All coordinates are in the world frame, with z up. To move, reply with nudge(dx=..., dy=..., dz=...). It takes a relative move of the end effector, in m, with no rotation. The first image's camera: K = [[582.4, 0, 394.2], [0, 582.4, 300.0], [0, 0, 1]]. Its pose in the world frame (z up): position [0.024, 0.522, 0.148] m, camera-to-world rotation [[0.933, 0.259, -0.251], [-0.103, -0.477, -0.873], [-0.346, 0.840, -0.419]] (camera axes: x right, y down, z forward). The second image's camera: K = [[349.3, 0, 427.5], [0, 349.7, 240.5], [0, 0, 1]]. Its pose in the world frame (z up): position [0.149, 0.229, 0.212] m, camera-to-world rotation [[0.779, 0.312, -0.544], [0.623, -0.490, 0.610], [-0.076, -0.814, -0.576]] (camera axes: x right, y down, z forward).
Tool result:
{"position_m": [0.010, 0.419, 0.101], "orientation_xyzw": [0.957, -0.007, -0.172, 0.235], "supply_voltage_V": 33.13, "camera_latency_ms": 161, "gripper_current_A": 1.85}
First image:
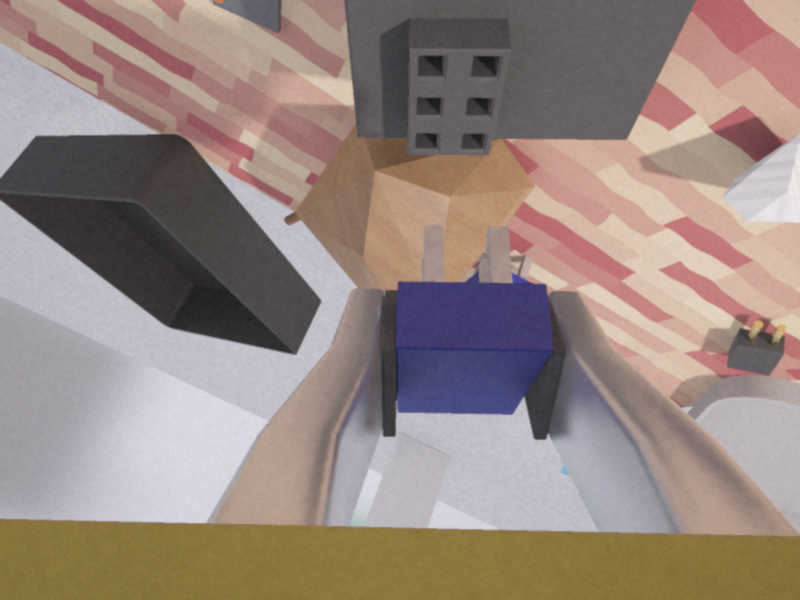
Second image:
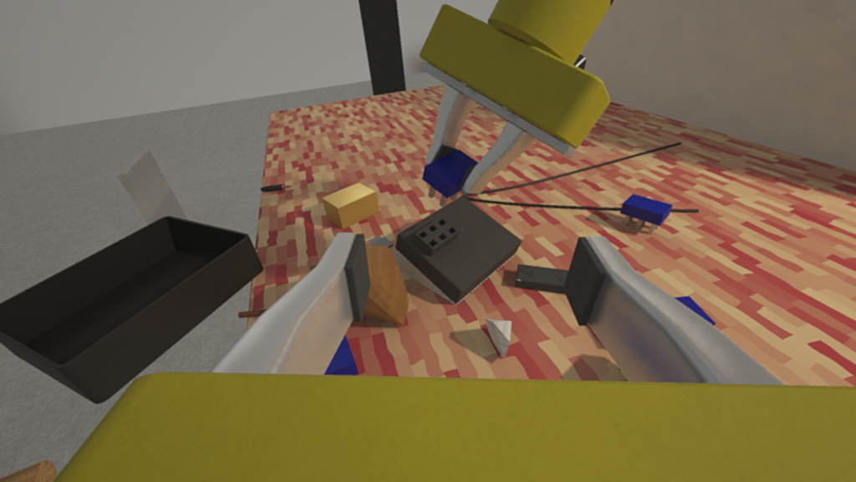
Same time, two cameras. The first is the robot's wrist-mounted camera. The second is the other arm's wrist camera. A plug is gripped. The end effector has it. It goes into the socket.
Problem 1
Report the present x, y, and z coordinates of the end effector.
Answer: [0.010, 0.419, 0.101]
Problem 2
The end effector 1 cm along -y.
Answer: nudge(dx=0.000, dy=-0.010, dz=0.000)
